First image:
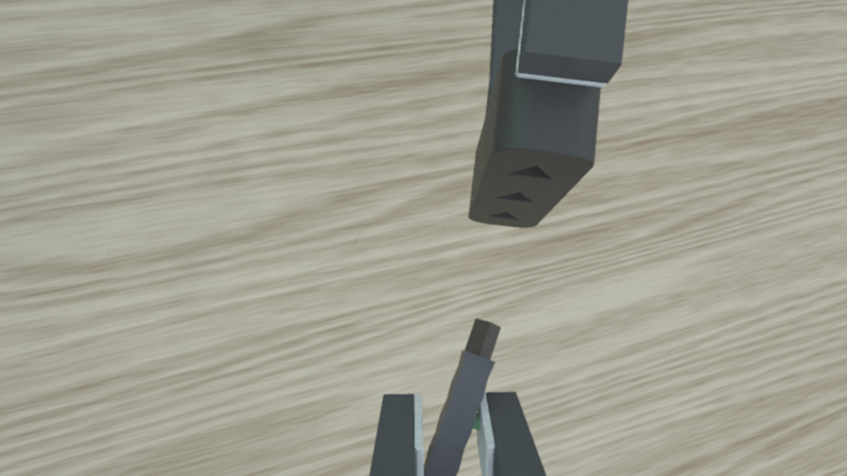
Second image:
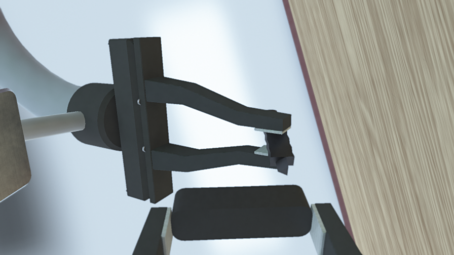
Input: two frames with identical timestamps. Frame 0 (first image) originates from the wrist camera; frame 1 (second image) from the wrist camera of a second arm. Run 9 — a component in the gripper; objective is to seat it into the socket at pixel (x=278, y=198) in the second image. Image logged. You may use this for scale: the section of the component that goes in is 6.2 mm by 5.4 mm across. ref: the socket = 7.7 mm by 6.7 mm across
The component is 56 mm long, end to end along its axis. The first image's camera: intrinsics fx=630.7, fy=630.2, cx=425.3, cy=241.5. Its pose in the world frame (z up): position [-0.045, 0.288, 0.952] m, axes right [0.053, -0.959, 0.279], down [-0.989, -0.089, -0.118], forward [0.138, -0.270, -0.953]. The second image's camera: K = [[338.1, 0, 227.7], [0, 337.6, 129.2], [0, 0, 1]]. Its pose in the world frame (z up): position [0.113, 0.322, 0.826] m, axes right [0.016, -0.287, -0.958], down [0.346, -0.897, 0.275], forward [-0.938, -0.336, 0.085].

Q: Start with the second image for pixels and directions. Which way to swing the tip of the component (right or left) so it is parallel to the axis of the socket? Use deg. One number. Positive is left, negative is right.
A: -4
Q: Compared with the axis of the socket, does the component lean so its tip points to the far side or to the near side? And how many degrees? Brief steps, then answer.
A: Tip at [284, 171]
30 mm back along its center line: [276, 136]
If it were straight, that would be at [275, 145]
The difference has a component of 9.1 px to the near side
At about 1.49 px/mm, that's 9.1 / 1.49 = 6.1 mm
Its rear end leans asin(6.1 / 30) = 12° that way, so its tip points to the far side
Final answer: far side, 12 degrees
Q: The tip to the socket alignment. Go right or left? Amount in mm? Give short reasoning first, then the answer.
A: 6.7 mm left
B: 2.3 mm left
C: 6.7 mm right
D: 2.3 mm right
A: Tip at [284, 171], socket at [278, 198]
Gap along the axis ≈ 23.0 mm
Pushed straight in, it lands at [294, 198]
Its miss has a component of 14.7 px right
Scale that way ≈ 2.21 px/mm
Offset = 14.7 / 2.21 = 6.7 mm
Final answer: A
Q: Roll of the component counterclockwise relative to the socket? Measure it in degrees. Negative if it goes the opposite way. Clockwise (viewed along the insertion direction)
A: -1
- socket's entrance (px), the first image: [504, 216]
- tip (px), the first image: [489, 322]
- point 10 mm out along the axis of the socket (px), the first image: [499, 261]
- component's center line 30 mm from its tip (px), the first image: [444, 453]
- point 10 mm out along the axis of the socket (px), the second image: [275, 186]
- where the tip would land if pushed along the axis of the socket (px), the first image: [500, 222]
